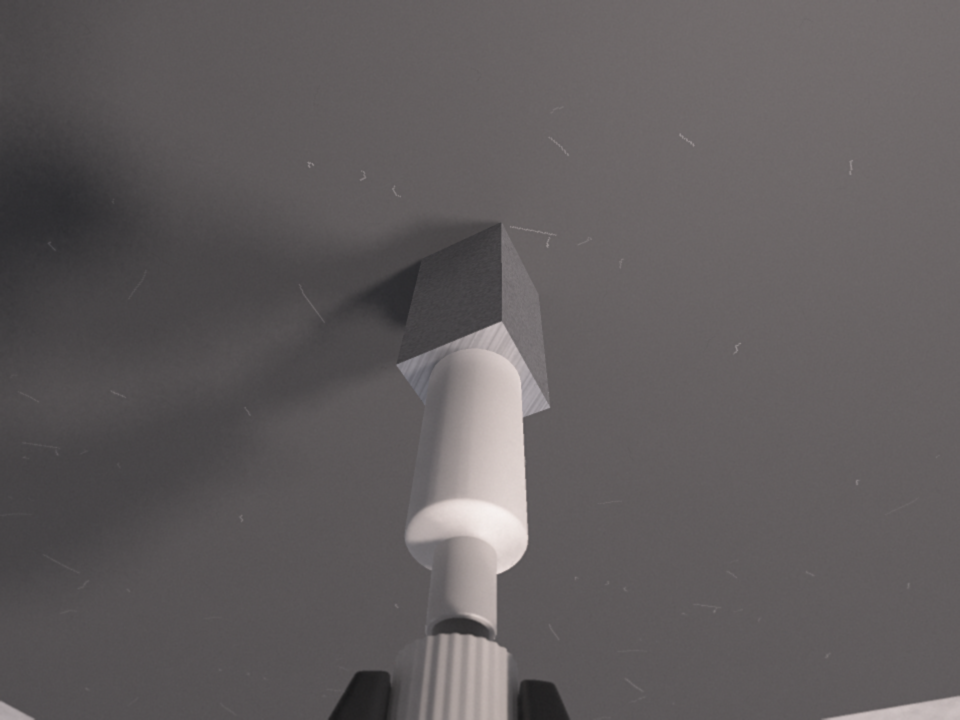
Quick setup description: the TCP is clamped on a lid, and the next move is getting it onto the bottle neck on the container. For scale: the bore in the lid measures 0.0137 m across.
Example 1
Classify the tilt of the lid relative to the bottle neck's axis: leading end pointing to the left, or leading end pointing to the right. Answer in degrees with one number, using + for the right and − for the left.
0
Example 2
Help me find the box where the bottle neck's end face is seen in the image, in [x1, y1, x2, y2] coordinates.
[425, 613, 496, 652]
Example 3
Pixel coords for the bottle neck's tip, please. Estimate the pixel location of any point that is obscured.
(460, 633)
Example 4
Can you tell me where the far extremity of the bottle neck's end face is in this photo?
(459, 652)
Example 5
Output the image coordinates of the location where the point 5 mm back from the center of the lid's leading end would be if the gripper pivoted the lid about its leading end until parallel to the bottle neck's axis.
(454, 700)
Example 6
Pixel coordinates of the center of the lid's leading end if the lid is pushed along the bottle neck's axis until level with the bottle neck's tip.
(458, 630)
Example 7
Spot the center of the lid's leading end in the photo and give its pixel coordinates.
(456, 667)
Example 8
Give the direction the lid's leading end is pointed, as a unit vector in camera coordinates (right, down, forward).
[0.03, -0.58, 0.81]
